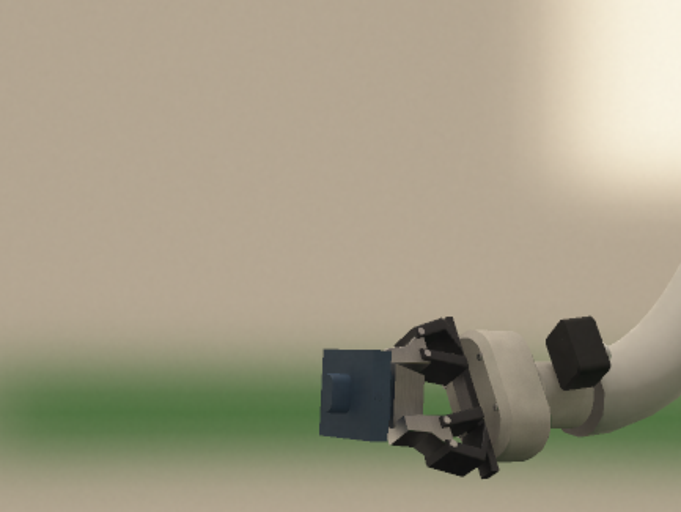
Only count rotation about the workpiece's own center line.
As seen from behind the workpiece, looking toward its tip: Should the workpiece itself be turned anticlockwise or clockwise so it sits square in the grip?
clockwise
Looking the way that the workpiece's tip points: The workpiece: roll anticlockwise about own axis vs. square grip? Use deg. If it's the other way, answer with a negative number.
27.5
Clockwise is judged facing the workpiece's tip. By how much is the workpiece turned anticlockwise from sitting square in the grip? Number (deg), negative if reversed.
-27.5
